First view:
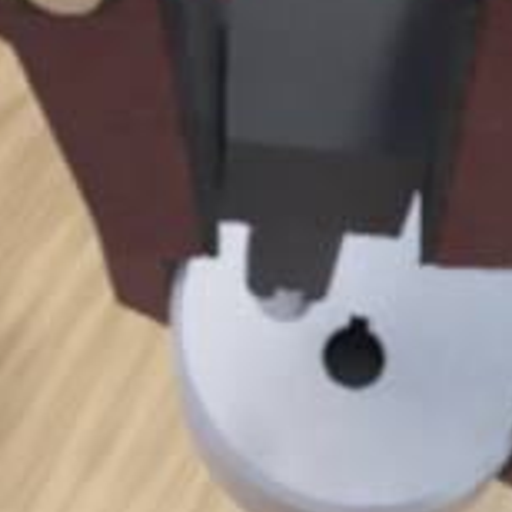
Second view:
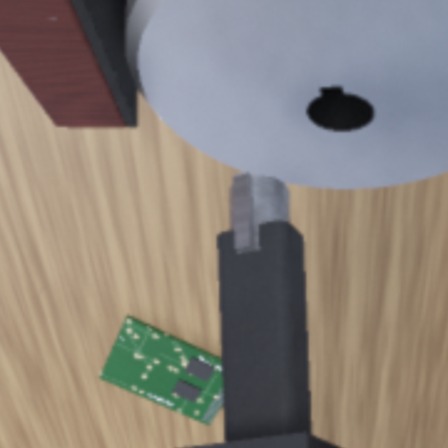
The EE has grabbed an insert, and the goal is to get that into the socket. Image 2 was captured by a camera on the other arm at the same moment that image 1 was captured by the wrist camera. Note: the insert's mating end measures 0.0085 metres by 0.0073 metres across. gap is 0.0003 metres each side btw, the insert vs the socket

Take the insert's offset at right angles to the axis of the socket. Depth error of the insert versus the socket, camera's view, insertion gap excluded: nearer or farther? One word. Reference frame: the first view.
farther
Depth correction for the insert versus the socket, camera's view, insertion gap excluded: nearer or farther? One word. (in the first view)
nearer
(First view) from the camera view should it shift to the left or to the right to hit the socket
to the right
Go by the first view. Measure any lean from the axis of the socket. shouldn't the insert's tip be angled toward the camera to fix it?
yes
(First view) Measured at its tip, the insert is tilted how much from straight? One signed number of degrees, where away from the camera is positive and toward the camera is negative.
+2°
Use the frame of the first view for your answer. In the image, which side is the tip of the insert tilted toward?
Left
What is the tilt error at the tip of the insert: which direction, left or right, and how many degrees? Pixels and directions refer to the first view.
Left, 3°
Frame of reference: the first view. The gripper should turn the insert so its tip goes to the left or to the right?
So the tip goes to the right.
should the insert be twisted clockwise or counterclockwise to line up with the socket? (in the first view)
clockwise
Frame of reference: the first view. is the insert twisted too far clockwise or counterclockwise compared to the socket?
counterclockwise
